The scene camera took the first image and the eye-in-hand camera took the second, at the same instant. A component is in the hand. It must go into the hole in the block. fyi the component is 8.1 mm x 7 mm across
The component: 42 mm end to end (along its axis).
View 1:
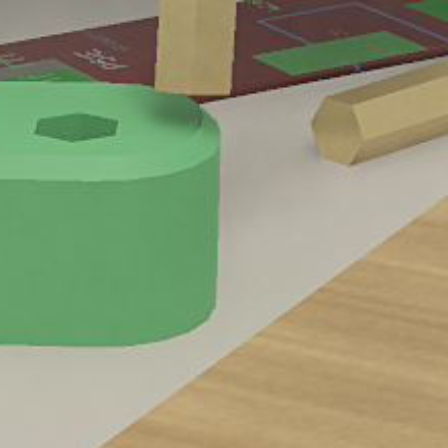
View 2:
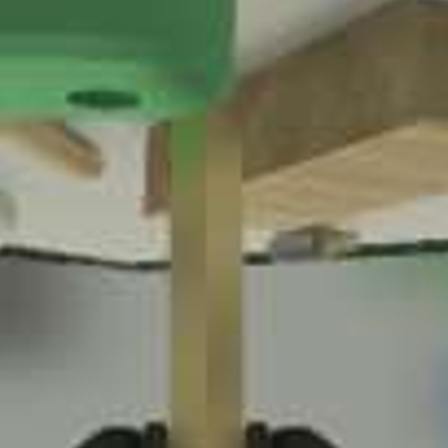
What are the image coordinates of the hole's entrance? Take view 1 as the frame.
[76, 127]

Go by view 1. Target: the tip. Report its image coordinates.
[192, 90]

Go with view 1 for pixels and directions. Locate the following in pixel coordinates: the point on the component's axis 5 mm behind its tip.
[196, 36]

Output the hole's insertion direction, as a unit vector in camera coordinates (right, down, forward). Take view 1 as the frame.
[0.04, 0.90, 0.44]

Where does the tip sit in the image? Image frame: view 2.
[206, 126]

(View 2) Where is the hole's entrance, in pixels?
[103, 99]

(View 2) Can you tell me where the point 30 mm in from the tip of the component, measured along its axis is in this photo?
[206, 417]

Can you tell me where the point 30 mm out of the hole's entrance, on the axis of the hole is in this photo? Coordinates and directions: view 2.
[90, 386]

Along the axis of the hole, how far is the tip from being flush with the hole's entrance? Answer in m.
0.0032 m

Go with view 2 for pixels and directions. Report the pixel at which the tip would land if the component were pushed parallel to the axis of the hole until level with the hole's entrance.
[207, 96]

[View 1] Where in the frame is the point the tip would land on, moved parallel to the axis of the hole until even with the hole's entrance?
[192, 122]

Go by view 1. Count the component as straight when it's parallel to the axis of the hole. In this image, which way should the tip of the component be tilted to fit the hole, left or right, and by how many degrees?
Right, 3 degrees

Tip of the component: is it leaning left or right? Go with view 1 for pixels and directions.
Left.

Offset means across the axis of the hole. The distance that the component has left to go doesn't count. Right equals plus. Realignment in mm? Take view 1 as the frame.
-10.9 mm

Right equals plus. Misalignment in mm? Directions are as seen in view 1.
10.9 mm

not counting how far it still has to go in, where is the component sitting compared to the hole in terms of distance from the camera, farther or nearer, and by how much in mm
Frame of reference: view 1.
farther, 1.5 mm

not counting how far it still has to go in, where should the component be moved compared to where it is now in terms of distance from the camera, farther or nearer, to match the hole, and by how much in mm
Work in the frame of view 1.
nearer, 1.5 mm

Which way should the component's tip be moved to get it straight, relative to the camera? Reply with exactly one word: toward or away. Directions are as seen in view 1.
away

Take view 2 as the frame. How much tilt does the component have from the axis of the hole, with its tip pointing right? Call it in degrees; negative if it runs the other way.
-1
